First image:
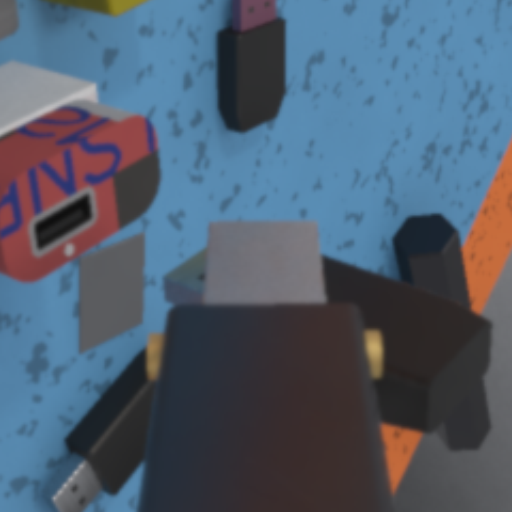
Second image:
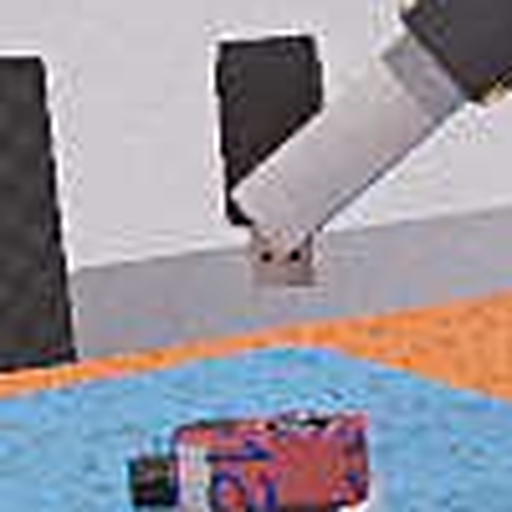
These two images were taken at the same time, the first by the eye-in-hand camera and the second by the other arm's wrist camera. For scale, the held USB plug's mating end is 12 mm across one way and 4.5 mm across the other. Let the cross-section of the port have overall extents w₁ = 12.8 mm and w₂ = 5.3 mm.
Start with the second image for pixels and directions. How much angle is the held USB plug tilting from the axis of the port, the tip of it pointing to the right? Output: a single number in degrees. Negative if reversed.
0
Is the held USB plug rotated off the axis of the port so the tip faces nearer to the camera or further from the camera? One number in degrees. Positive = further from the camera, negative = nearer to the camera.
0
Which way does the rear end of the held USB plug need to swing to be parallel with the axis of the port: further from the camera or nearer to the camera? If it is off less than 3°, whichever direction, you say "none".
none
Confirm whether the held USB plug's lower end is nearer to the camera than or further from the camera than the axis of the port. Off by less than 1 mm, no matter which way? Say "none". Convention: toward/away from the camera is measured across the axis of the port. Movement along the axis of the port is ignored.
none
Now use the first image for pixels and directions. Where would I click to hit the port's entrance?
[63, 221]
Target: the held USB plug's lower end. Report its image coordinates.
[188, 270]
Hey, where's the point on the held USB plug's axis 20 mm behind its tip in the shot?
[296, 312]
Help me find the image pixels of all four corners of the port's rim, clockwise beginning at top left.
[32, 223], [89, 191], [93, 218], [37, 252]
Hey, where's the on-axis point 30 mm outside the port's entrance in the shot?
[203, 274]
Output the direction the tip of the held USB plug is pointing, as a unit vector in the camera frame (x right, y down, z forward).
[-0.79, -0.24, 0.56]
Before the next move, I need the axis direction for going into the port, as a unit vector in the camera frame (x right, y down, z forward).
[-0.80, -0.24, 0.55]
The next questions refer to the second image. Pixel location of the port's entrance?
[297, 424]
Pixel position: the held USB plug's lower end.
[285, 284]
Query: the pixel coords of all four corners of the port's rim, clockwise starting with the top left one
[266, 422], [332, 420], [328, 426], [262, 429]
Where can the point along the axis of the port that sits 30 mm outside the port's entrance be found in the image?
[283, 269]
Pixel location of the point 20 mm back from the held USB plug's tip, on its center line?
[277, 178]
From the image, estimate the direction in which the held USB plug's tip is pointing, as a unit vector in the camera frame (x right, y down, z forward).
[0.09, 0.98, 0.19]
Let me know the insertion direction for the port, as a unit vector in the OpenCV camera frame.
[0.09, 0.98, 0.18]
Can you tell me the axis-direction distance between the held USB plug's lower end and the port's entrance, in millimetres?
27.0
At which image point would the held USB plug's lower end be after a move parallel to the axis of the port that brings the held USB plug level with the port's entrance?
[297, 424]
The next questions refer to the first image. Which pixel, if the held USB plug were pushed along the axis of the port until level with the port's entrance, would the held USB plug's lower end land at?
[64, 222]
